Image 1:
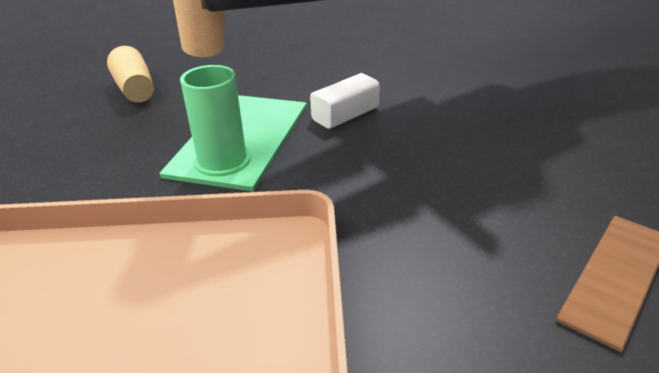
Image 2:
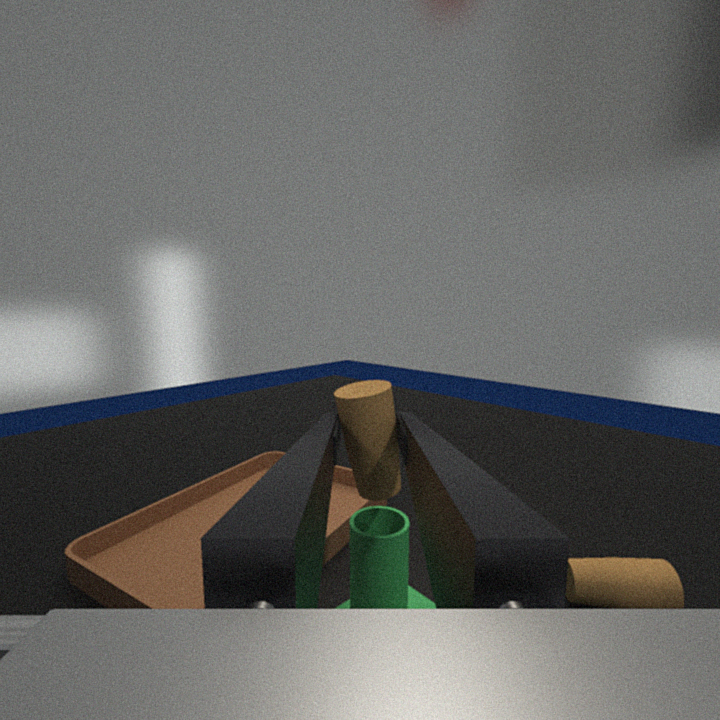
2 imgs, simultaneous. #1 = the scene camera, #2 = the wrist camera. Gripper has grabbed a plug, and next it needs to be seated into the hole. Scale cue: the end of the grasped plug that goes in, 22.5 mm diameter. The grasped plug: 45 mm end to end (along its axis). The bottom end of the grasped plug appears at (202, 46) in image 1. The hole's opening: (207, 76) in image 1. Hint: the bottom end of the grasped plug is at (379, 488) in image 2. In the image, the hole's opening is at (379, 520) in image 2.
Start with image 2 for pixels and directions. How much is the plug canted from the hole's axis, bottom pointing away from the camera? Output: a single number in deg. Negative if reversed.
3.5
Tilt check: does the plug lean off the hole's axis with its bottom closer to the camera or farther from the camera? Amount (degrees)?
farther, 3.5°
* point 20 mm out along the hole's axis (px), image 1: (200, 36)
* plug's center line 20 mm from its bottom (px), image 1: (200, 5)
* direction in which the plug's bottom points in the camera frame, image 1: [-0.10, 0.73, 0.68]
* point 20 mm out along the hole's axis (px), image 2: (379, 477)
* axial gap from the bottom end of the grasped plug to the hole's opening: 15.0 mm
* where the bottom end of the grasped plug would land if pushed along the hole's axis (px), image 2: (379, 520)
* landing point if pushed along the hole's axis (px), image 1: (207, 76)
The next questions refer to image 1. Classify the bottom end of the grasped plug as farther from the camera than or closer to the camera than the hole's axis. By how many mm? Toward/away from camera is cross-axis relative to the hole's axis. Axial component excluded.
0.0 mm
